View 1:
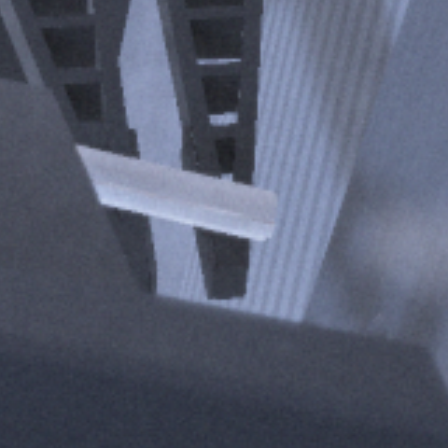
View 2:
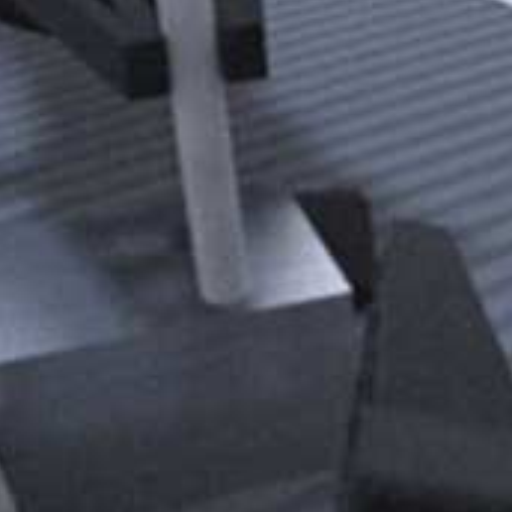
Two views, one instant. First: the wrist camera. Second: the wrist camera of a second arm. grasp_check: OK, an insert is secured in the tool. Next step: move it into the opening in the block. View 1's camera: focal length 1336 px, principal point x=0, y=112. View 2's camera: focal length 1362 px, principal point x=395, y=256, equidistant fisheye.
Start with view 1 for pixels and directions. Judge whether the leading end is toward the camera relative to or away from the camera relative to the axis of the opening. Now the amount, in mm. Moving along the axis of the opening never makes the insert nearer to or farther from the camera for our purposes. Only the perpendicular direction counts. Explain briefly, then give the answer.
View 1: leading end at x=267, y=216, opening at x=373, y=349
View 2: leading end at x=225, y=291, opening at x=187, y=238
Let g be the gap along the axis, d the offset away from view 1's camera, and s the offset downward in view 1
s ≈ -13.9 mm
In view 1 it looks 16.7 mm out along the axis: 0.94 g + 0.34 d + 0.02 s = 16.7
In view 2 it looks -8.3 mm out along the axis: 0.88 g - 0.39 d + 0.26 s = -8.3
Solving: g = 7.6 mm, d = 29.1 mm
Answer: Away, 29.1 mm
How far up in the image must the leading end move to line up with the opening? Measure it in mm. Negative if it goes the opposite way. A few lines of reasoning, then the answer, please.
Leading end at x=267, y=216, opening at x=373, y=349
Gap along the axis ≈ 7.6 mm
Pushed straight in, it lands at x=320, y=227
Its miss has a component of 108.7 px up in the image
Scale that way ≈ 7.84 px/mm
Offset = 108.7 / 7.84 = 13.9 mm
Answer: -13.9
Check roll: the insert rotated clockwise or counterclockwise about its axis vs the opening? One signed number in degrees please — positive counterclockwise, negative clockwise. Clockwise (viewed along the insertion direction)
-1
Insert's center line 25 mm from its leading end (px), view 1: x=93, y=175
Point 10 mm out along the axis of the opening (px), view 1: x=290, y=333
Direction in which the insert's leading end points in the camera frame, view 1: [0.97, 0.23, 0.06]
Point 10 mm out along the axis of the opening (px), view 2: x=181, y=185
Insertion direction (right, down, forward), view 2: [0.03, 0.87, 0.49]
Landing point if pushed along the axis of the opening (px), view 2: x=230, y=334
